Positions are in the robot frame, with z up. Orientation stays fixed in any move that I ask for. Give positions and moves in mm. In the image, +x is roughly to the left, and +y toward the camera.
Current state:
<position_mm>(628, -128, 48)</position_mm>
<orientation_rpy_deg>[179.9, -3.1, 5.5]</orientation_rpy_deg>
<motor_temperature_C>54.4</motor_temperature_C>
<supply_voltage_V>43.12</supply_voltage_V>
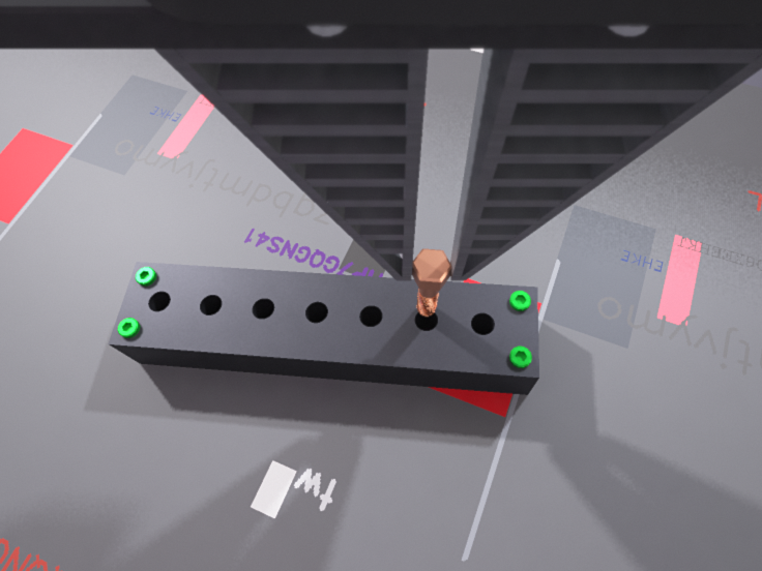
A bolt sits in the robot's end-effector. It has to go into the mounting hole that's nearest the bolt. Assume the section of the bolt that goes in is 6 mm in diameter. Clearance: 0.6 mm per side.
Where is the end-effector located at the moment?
(628, -128, 48)

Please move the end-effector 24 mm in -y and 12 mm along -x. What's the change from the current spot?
(-12, -24, 0)

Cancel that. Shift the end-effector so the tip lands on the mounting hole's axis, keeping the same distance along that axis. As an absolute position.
(628, -125, 48)
